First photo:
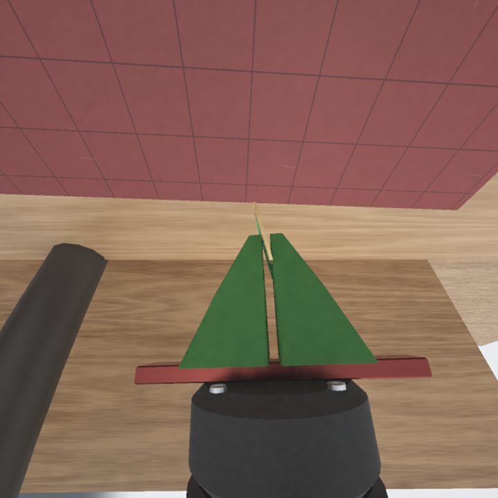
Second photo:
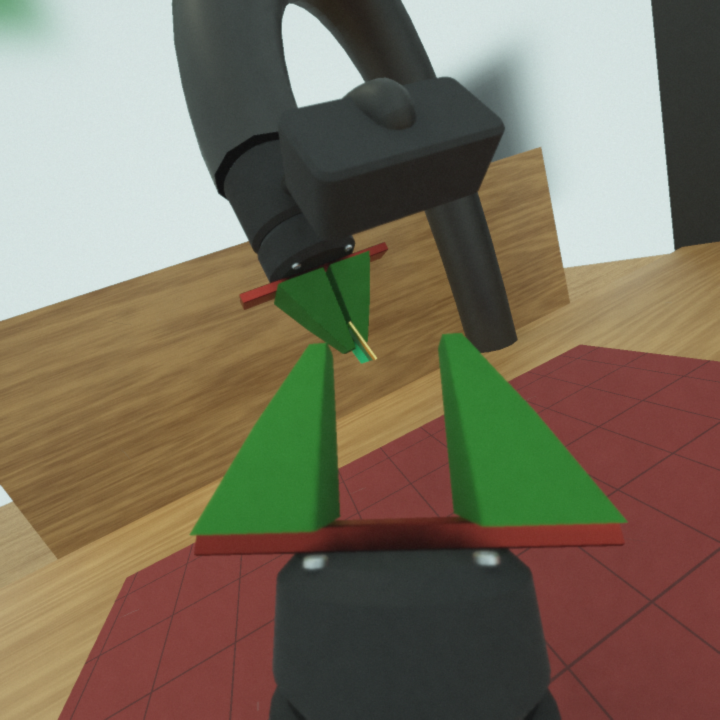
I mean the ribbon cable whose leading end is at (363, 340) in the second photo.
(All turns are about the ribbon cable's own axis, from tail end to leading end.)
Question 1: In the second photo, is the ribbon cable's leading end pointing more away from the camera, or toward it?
toward

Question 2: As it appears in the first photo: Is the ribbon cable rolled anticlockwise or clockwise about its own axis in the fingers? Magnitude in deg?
anticlockwise, 11°

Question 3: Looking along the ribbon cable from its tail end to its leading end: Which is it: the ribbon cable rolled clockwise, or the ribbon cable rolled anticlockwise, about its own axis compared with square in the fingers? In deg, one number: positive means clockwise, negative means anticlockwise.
11
